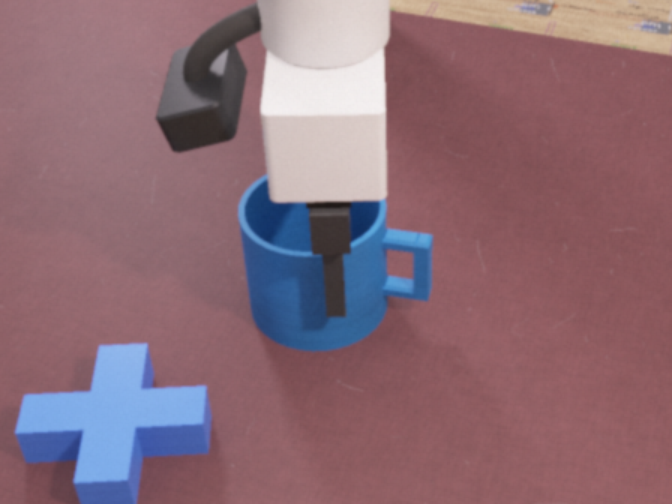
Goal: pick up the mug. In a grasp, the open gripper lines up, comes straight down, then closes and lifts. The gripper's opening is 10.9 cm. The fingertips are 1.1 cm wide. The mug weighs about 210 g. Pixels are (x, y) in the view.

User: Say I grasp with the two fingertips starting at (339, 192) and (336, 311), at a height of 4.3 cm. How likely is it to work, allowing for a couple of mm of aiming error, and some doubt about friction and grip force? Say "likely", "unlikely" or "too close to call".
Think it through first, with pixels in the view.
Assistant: Way in: clear.
The fingers overlap it by 3.4 cm from their tips.
Width at the pads: 8.3 cm
Once gripped, the pads press on it about 10° from head-on.
Weight: about 210 g
Center of mass: (325, 266), 0.8 cm horizontally from the middle of where it's gripped
The pads can hold that.
Answer: likely
